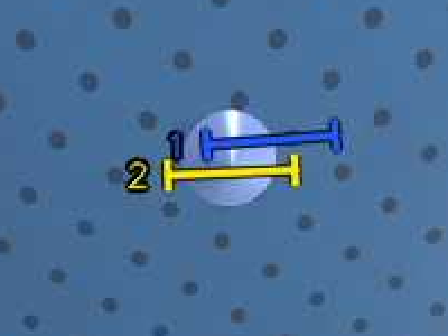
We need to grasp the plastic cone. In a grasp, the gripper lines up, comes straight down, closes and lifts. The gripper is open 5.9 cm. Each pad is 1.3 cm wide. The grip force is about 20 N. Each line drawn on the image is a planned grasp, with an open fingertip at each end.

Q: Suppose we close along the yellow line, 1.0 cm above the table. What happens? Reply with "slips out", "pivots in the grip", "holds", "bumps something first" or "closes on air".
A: slips out
